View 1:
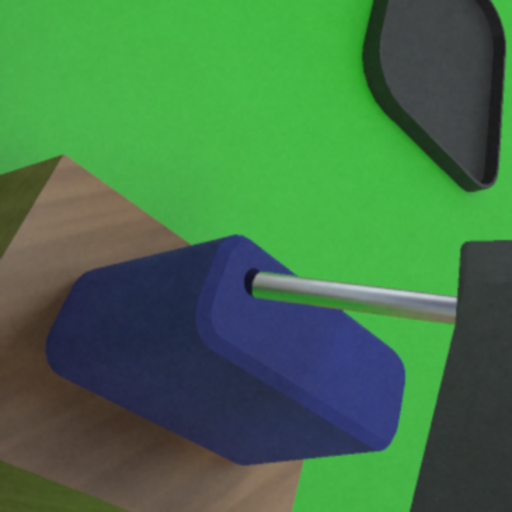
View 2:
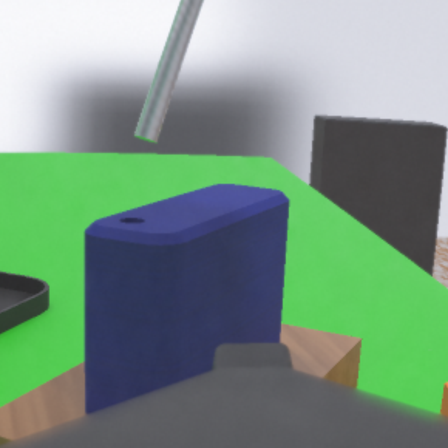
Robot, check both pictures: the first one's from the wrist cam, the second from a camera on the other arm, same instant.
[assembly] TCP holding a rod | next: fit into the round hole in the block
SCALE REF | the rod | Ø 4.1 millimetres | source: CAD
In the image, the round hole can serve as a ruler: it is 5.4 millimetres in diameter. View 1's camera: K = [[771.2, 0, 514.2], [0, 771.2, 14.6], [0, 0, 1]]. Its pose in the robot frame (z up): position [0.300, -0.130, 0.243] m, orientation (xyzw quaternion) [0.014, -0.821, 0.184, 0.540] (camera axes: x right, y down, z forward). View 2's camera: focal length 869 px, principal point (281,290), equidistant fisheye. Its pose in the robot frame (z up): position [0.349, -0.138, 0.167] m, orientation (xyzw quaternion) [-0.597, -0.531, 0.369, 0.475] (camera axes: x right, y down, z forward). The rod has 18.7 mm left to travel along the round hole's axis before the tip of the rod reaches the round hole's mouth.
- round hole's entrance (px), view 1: (253,282)
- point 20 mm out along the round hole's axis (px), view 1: (337,264)
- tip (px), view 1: (259,284)
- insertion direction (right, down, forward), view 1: [-0.89, 0.29, 0.35]
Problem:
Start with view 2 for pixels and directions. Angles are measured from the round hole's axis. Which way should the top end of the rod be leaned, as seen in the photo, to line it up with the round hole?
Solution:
Left
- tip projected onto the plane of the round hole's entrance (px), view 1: (174,302)
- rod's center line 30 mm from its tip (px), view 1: (432,307)
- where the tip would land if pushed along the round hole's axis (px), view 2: (142,242)
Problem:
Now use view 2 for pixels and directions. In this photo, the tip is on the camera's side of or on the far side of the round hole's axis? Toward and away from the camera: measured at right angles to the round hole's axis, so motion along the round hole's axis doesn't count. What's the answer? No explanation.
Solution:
camera's side
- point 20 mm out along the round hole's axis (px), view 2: (135,121)
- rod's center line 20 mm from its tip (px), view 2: (180,32)
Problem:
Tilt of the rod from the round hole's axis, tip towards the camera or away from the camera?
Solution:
towards
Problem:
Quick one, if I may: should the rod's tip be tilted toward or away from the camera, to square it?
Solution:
Away
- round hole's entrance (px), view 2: (132,220)
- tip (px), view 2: (145,139)
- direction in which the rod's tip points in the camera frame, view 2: [-0.30, 0.95, 0.04]
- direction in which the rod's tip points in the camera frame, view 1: [-0.97, -0.03, 0.25]
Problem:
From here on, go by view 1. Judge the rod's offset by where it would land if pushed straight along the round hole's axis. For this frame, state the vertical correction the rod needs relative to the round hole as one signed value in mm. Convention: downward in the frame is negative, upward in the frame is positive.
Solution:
+1 mm
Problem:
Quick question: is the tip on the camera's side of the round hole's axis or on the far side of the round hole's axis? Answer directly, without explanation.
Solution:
camera's side
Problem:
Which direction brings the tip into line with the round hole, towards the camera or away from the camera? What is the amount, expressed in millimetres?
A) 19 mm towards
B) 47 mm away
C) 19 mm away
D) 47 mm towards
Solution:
C
